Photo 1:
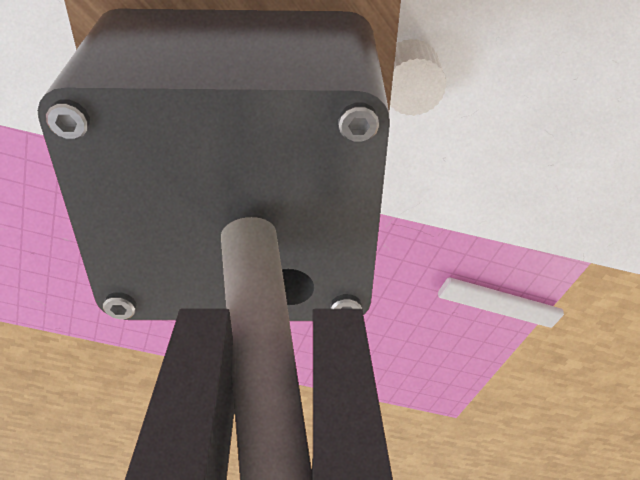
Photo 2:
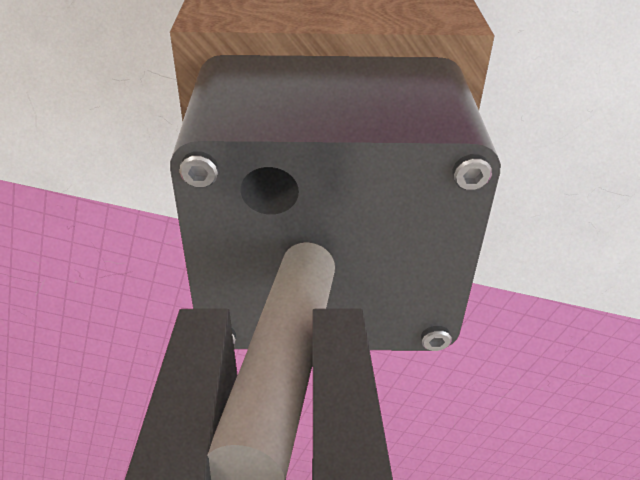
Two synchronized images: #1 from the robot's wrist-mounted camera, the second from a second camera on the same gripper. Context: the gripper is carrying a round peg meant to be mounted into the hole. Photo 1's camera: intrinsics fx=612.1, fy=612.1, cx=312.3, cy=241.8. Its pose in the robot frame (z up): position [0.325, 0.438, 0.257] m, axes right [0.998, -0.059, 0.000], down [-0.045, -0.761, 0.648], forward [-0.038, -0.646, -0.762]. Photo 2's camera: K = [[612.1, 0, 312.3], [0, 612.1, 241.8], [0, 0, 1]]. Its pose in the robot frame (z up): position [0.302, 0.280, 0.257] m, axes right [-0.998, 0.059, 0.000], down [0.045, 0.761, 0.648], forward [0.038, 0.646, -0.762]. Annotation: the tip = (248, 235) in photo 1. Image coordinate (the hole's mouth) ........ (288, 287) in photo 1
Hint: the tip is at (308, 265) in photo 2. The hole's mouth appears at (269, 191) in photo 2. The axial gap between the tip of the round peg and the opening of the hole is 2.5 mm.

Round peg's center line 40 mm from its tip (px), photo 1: (271, 436)
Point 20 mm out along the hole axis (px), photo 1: (285, 361)
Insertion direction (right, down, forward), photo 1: [0.00, -0.65, 0.76]
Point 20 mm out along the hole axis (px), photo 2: (263, 263)
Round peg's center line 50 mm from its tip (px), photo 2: (248, 460)
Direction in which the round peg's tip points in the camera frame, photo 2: [0.15, -0.48, 0.87]
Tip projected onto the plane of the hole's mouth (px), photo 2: (308, 257)
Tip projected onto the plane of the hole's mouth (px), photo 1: (249, 227)
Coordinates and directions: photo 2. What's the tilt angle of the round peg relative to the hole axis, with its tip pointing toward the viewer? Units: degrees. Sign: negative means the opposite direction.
-11
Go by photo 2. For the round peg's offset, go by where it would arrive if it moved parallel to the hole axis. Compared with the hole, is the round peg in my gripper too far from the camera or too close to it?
It's too far from the camera.
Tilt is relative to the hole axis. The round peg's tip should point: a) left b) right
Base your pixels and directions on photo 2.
a
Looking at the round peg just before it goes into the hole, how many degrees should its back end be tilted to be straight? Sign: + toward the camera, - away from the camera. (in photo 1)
+11°
